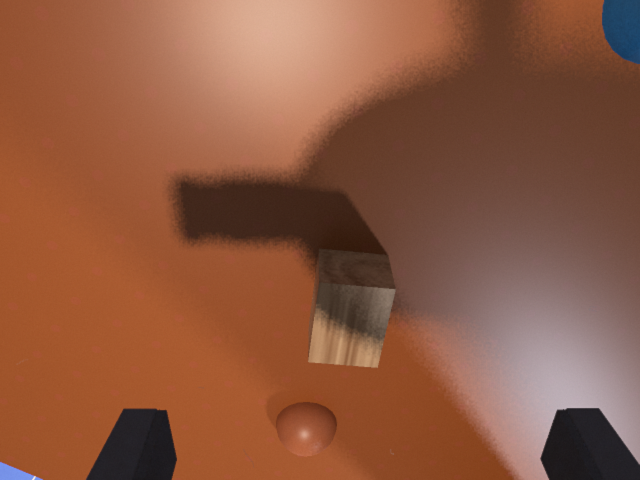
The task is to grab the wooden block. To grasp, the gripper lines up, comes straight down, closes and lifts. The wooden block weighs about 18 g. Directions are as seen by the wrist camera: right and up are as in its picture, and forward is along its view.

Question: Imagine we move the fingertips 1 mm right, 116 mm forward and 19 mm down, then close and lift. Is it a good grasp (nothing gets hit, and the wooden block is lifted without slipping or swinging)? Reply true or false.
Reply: false

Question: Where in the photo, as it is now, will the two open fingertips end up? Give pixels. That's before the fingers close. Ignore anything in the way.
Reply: (248, 379) and (437, 379)
